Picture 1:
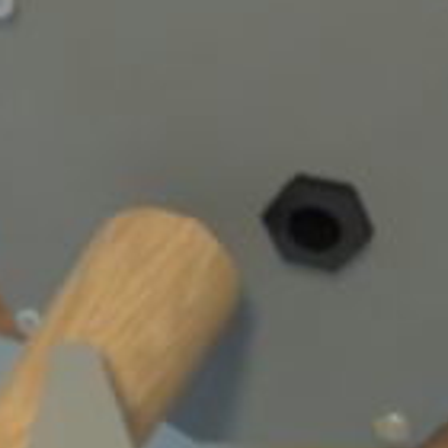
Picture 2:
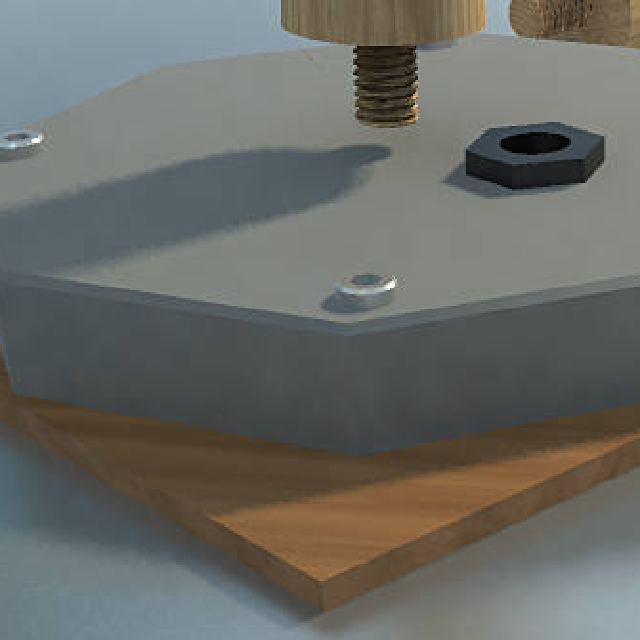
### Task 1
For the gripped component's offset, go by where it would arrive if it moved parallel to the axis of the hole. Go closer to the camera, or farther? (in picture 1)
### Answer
Closer.

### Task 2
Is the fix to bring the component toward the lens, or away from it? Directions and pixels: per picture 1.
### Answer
Toward the lens, 13 mm.

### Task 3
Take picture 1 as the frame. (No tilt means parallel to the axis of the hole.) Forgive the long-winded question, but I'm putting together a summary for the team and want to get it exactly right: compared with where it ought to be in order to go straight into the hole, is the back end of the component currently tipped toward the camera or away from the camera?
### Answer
Toward

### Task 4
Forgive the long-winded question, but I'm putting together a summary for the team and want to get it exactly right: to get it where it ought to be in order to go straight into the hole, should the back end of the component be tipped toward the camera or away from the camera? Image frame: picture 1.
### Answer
Away

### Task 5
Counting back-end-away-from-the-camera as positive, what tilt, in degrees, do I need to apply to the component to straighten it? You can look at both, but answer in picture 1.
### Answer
3 degrees

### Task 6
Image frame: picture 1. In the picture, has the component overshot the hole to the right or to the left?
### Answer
It has overshot to the left.
